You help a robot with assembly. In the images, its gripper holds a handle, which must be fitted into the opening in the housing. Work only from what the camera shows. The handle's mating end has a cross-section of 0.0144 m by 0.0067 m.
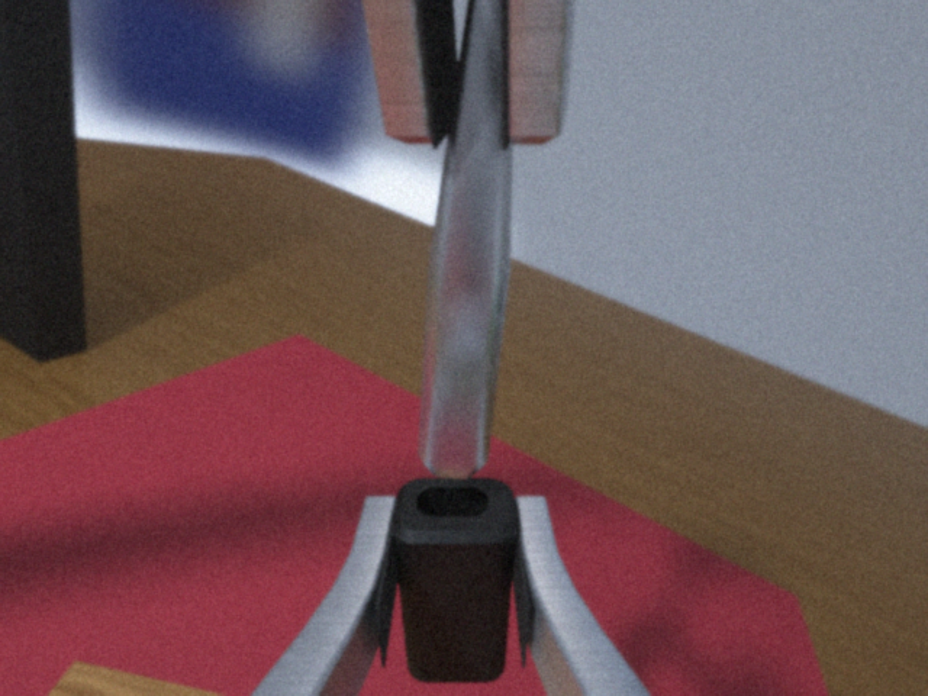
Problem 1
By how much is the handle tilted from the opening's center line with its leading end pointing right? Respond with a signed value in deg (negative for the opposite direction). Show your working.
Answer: Leading end at [451, 472]
50 mm back along its center line: [473, 219]
If it were straight, that would be at [447, 226]
The difference has a component of 27.1 px right
At about 6.21 px/mm, that's 27.1 / 6.21 = 4.4 mm
Its back end leans asin(4.4 / 50) = 5° that way, so its leading end points left
=> -5

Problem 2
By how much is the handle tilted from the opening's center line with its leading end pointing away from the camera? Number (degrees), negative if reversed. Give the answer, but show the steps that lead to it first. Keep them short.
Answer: If it were straight, the handle would be seen about 46° from end-on
It's seen about 56° from end-on
Its back end leans 56 - 46 = 10° away from the camera, so its leading end points toward the camera
=> -10

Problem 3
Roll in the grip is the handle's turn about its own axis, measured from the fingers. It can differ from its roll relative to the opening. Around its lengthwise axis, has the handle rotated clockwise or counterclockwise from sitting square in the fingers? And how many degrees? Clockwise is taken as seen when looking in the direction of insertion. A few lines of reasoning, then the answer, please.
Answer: Across its leading end, its midline runs from [430, 470] to [472, 474]
Square in the fingers, that would run from [431, 468] to [472, 476]
So it's rolled about 11° counterclockwise
=> counterclockwise, 11 degrees

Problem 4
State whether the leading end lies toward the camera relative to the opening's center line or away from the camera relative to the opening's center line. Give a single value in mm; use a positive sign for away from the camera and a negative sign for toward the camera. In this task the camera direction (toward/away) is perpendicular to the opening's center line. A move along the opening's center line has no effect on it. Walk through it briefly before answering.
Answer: Leading end at [451, 472], opening at [452, 501]
Gap along the axis ≈ 10.5 mm
Pushed straight in, it lands at [452, 508]
Its miss has a component of 7.6 px toward the camera
Scale that way ≈ 3.57 px/mm
Offset = 7.6 / 3.57 = 2.1 mm
=> -2.1

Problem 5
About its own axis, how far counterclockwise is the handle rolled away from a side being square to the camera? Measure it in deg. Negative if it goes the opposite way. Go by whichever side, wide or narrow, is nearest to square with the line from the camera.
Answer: -1

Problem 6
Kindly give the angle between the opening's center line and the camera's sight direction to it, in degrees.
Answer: 43 degrees

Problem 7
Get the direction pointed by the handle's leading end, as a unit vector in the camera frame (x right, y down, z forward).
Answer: [-0.08, 0.94, 0.32]
